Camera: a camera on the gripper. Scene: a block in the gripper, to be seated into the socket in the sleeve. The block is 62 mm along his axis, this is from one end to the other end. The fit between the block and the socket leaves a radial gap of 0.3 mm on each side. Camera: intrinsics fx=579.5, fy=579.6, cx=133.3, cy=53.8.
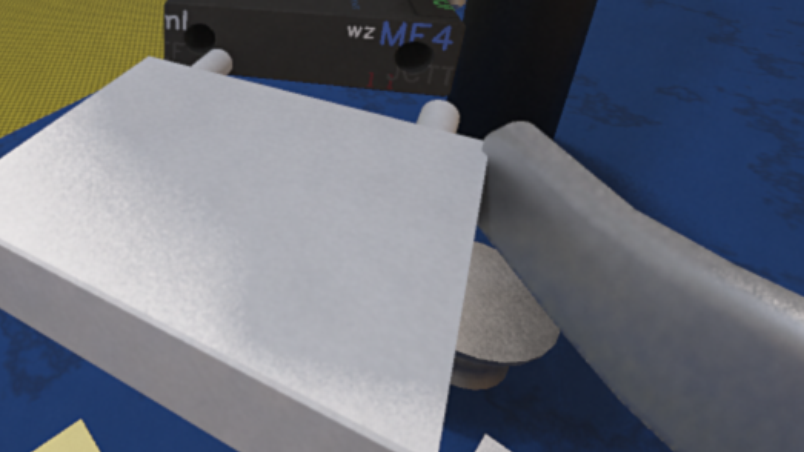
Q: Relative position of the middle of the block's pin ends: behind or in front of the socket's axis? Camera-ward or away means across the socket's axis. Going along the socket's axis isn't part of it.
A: Behind
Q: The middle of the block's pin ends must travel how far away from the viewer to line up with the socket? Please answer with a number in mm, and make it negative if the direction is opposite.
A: -4
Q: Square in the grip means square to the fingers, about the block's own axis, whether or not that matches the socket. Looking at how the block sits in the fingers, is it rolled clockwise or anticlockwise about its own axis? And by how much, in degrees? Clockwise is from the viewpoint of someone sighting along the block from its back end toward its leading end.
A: 1° anticlockwise
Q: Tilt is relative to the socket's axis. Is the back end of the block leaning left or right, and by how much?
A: Left, 18°
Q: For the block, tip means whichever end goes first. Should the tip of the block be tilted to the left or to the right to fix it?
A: The tip should be tilted to the left.
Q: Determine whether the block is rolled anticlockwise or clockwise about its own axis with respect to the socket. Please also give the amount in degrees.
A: 0°
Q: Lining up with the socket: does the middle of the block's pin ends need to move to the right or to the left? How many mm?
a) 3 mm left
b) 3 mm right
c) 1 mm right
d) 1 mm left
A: a
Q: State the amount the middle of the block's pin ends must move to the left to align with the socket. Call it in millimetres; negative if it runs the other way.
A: 3
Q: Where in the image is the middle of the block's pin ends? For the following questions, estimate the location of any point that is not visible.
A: (320, 84)
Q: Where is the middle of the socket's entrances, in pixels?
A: (302, 48)
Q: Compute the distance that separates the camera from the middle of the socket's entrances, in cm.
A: 11.2 cm
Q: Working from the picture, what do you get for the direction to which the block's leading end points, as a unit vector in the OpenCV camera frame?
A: [0.55, -0.36, 0.76]
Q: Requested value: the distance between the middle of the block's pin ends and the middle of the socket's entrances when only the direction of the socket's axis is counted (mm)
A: 7
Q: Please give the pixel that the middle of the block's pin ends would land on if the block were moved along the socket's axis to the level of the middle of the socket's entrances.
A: (319, 67)
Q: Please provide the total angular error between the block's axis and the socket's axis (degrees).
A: 18
